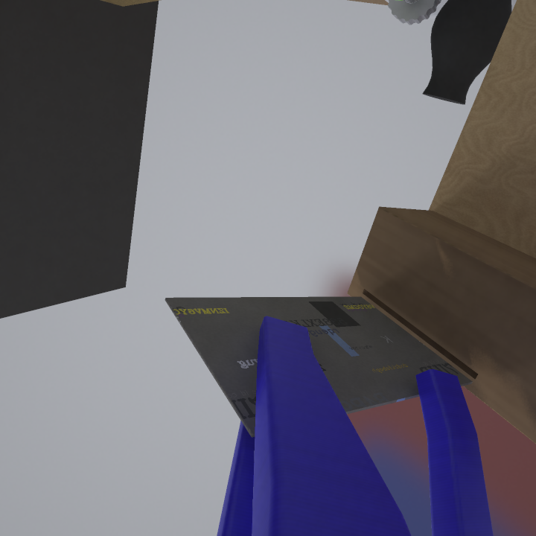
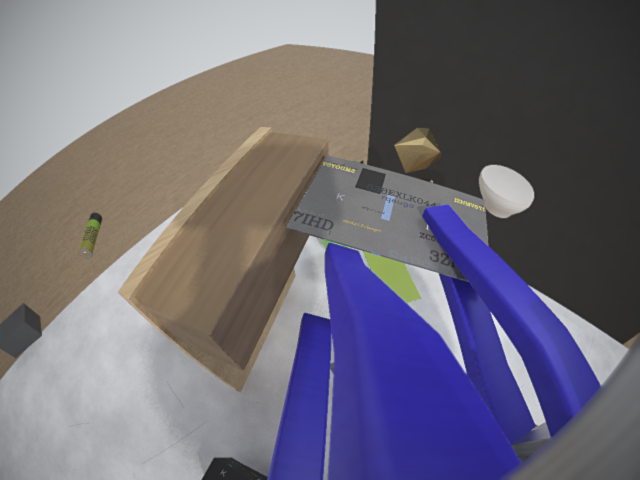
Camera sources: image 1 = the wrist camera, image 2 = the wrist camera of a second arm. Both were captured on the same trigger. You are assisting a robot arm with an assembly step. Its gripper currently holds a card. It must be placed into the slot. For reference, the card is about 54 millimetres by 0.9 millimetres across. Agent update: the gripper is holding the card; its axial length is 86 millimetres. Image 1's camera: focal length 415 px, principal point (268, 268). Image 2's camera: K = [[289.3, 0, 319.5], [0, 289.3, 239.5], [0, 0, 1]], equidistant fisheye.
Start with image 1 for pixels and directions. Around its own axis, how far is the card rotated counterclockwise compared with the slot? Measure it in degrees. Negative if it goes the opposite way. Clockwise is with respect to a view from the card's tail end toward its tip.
1
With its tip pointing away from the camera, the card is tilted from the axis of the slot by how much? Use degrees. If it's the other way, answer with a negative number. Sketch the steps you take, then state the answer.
If it were straight, the card would be seen about 39° from end-on
It's seen about 36° from end-on
Its tail end leans 39 - 36 = 3° towards the camera, so its tip points away from the camera
Answer: 3
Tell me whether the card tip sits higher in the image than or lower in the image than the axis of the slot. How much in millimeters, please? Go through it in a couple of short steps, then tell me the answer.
Tip at (409, 334), slot at (412, 328)
Gap along the axis ≈ 2.6 mm
Pushed straight in, it lands at (413, 333)
Its miss has a component of 5.6 px down in the image
Scale that way ≈ 2.73 px/mm
Offset = 5.6 / 2.73 = 2.1 mm
Answer: 2.1 mm lower
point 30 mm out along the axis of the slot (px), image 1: (355, 338)
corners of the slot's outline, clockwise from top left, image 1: (364, 288), (477, 373), (474, 379), (362, 293)
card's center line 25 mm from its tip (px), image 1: (364, 338)
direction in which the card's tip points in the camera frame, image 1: [0.81, 0.04, 0.59]
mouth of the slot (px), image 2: (305, 186)
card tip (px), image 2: (309, 186)
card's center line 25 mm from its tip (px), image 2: (361, 200)
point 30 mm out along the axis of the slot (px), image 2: (367, 199)
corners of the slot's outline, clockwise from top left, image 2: (324, 154), (324, 158), (281, 229), (280, 225)
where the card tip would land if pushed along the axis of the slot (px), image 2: (304, 185)
